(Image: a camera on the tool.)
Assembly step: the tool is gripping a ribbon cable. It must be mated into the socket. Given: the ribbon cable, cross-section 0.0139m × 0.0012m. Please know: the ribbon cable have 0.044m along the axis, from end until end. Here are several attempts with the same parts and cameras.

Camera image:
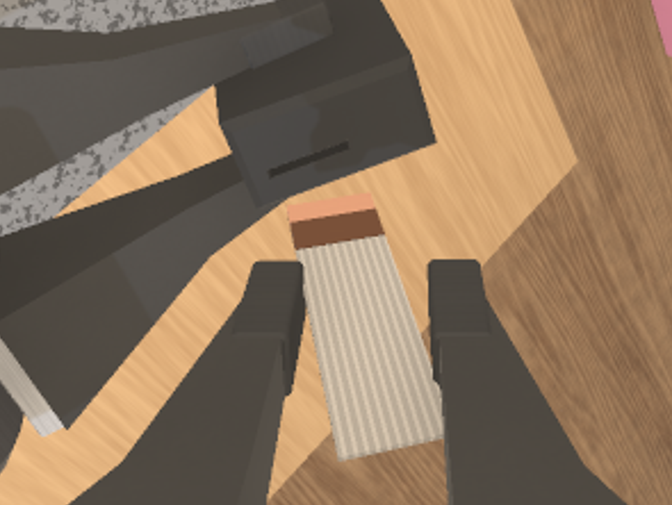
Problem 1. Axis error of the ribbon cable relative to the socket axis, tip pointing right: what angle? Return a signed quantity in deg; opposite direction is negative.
0

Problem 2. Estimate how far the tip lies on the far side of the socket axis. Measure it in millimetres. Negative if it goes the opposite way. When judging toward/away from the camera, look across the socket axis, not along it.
0.9

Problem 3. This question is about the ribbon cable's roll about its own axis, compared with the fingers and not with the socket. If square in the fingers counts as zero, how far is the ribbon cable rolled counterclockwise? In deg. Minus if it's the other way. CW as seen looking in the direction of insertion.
-2
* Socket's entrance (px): (309, 160)

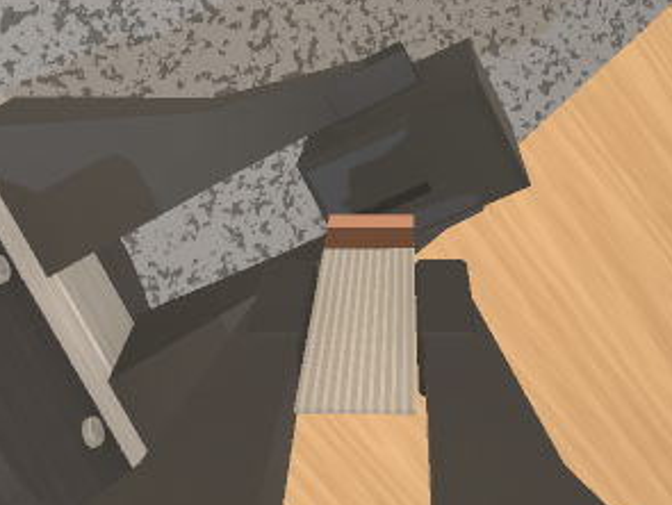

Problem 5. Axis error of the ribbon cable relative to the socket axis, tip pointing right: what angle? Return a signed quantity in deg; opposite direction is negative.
-2

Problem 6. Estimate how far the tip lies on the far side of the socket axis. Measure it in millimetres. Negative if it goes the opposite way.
1.3

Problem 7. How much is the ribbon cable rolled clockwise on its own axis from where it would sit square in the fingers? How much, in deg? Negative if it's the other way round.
0
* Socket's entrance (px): (390, 204)

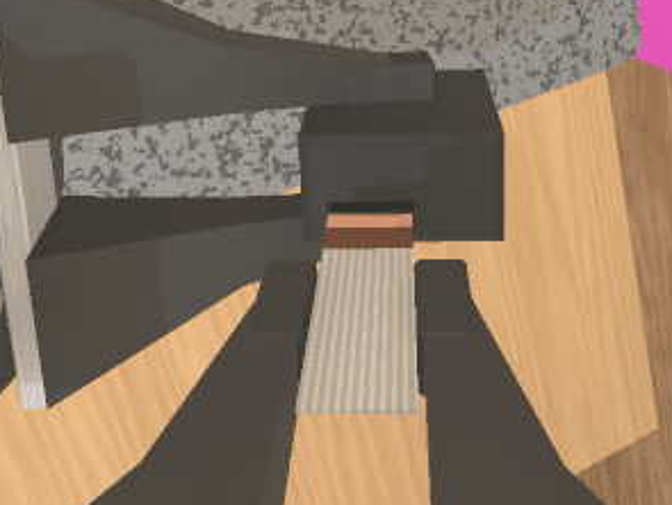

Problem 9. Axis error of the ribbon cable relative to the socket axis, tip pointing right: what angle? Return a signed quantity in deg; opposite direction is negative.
0

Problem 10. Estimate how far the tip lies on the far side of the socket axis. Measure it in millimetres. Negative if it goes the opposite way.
0.0

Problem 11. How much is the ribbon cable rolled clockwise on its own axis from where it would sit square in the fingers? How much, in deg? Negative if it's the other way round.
0
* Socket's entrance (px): (370, 207)

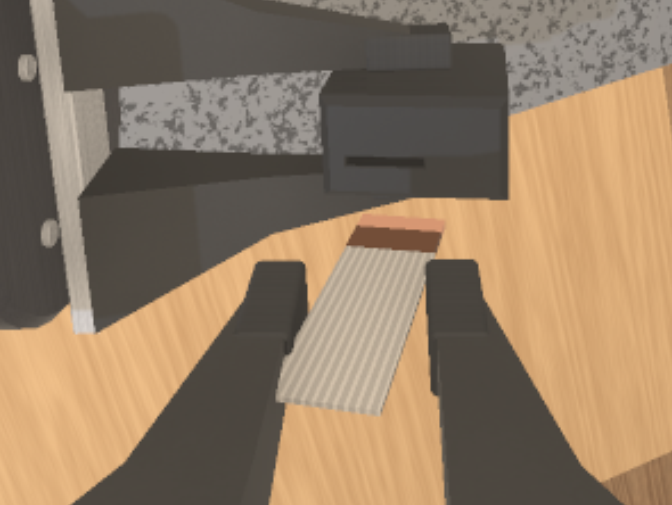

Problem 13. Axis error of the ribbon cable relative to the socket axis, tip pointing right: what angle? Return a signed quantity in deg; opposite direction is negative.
7

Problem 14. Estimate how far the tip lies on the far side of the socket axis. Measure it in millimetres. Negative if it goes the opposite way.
1.3

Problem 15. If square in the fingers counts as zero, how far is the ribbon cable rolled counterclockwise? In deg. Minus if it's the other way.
2
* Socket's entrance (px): (384, 162)

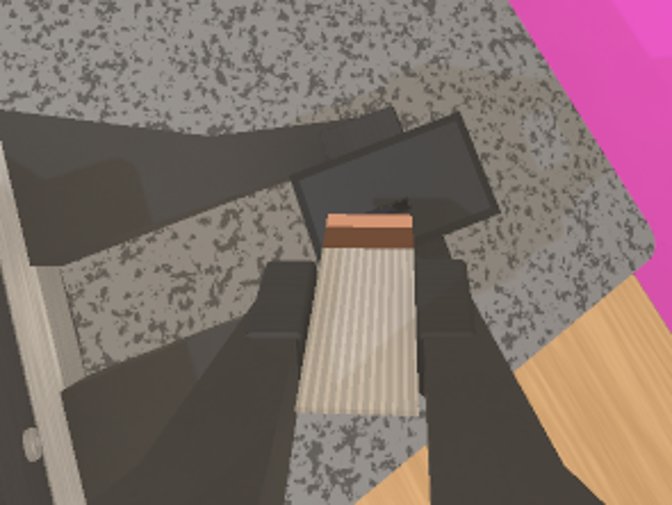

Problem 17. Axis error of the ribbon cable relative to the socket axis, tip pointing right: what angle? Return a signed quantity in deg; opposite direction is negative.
1

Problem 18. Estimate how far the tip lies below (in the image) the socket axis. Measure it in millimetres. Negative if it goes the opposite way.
0.2

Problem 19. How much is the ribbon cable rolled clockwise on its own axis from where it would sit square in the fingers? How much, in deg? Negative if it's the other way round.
2
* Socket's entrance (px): (371, 217)

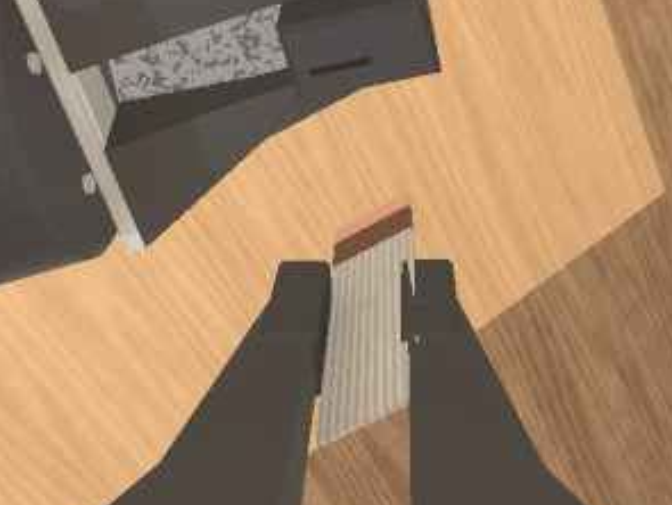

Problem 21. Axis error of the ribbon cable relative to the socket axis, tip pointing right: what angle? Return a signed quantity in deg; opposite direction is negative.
1

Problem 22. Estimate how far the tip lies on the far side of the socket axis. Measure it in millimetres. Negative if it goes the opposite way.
-3.6

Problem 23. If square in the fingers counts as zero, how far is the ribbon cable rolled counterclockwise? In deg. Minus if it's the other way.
29
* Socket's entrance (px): (339, 67)

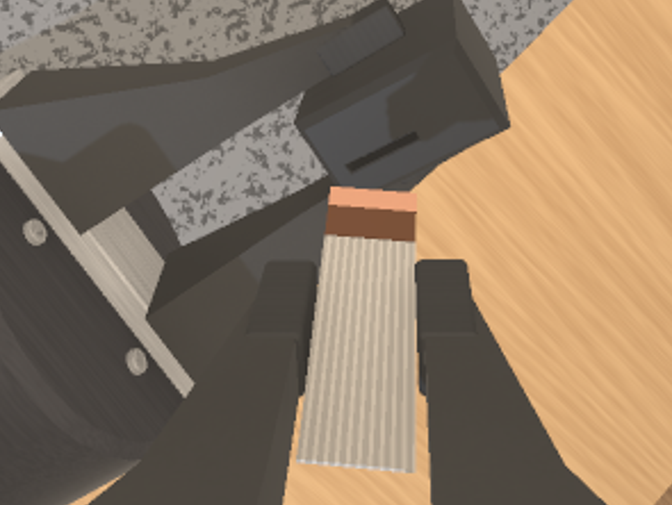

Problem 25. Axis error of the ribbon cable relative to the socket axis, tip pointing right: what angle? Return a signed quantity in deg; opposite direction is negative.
-2

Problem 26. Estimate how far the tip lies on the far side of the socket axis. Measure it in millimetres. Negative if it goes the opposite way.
-2.4

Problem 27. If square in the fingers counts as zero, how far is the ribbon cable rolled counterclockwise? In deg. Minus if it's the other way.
-6
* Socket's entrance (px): (382, 152)

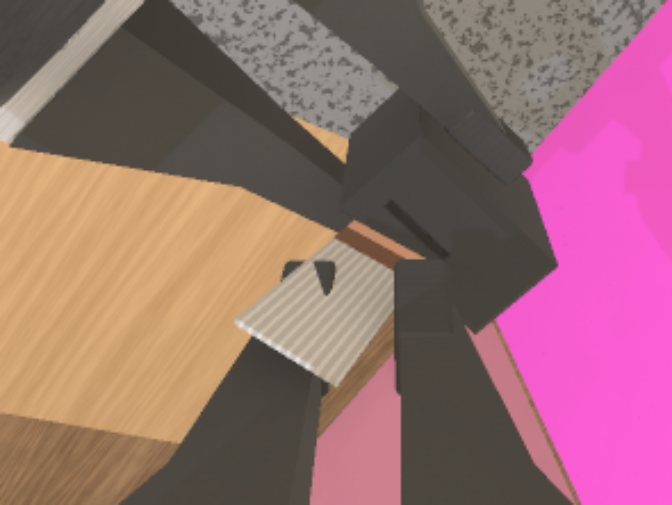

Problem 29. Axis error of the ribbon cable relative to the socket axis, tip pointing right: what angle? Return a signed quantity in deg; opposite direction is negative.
15

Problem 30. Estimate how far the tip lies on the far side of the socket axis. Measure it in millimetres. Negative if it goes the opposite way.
-1.8

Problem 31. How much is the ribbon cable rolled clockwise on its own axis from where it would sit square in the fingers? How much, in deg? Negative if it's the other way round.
25
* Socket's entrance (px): (417, 231)
